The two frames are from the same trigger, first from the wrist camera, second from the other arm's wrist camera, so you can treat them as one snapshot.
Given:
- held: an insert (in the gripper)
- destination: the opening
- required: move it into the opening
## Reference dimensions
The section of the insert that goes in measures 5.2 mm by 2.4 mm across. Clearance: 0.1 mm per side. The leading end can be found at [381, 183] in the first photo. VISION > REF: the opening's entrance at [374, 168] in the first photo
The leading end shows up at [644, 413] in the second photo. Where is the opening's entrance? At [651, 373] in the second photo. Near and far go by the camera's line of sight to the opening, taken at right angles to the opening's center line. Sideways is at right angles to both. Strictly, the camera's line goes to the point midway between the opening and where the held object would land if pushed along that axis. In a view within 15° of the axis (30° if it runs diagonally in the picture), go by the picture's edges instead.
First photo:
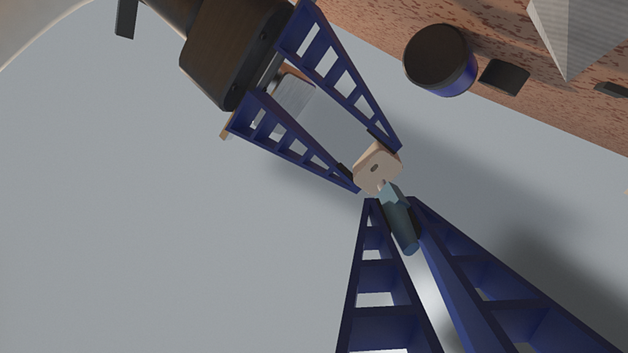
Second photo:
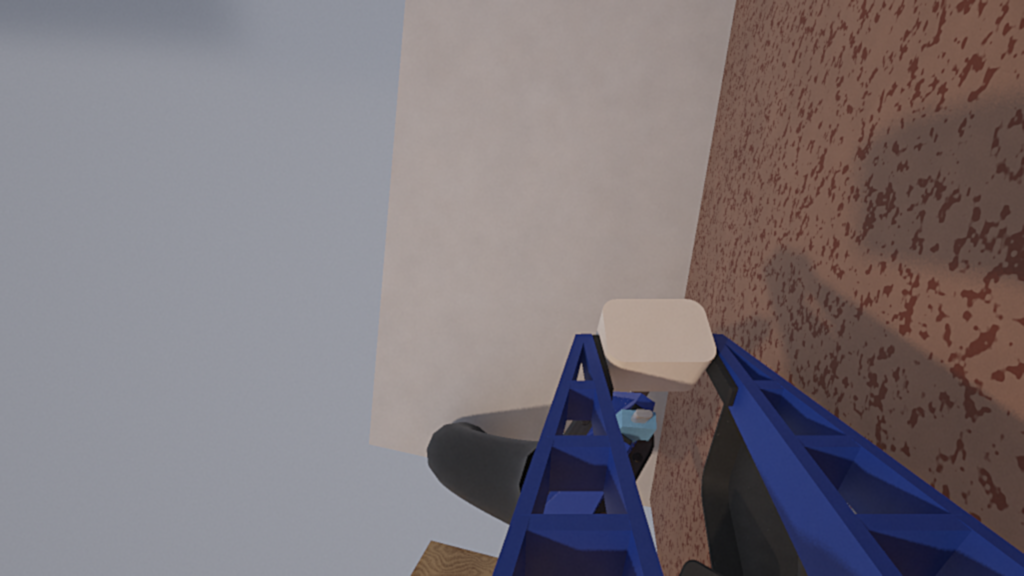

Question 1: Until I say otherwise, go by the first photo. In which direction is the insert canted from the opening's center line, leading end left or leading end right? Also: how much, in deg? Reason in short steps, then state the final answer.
Leading end at [381, 183]
30 mm back along its center line: [400, 225]
If it were straight, that would be at [390, 220]
The difference has a component of 8.8 px right
At about 2.69 px/mm, that's 8.8 / 2.69 = 3.3 mm
Its rear end leans asin(3.3 / 30) = 6° that way, so its leading end points left
=> 6° left
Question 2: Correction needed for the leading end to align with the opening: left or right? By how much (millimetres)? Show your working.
Leading end at [381, 183], opening at [374, 168]
Gap along the axis ≈ 23.7 mm
Pushed straight in, it lands at [376, 162]
Its miss has a component of 3.2 px right
Scale that way ≈ 1.87 px/mm
Offset = 3.2 / 1.87 = 1.7 mm
=> 1.7 mm left
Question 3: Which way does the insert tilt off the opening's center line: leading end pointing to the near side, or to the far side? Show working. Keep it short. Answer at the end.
If it were straight, the insert would be seen about 29° from end-on
It's seen about 36° from end-on
Its rear end leans 36 - 29 = 7° to the far side, so its leading end points to the near side
=> Near side
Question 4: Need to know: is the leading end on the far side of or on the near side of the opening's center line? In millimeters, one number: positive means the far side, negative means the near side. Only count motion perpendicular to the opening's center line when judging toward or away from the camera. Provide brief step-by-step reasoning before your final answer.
The first photo: leading end at [381, 183], opening at [374, 168]
The second photo: leading end at [644, 413], opening at [651, 373]
Let g be the gap along the axis, d the offset away from the first photo's camera, and s the offset to the right in the first photo
s ≈ 1.7 mm
In the first photo it looks 7.7 mm out along the axis: 0.43 g + 0.9 d - 0.01 s = 7.7
In the second photo it looks 11.7 mm out along the axis: 0.52 g - 0.29 d - 0.8 s = 11.7
Solving: g = 23.6 mm, d = -2.7 mm
=> -2.7
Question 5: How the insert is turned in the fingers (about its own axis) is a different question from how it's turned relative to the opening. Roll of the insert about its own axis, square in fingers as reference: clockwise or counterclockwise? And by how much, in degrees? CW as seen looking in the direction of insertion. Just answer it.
31° clockwise
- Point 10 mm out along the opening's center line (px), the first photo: [376, 176]
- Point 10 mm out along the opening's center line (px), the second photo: [643, 390]
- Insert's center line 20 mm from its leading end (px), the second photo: [631, 427]
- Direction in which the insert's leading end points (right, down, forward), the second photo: [-0.02, -0.48, -0.88]
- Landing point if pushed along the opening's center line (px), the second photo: [664, 377]
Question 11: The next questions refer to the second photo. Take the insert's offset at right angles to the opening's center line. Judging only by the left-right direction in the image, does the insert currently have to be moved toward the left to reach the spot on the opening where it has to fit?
Yes
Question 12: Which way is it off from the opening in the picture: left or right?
Right
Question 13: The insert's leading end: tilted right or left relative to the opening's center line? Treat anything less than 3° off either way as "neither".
Right
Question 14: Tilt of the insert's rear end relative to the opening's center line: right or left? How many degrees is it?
4° left
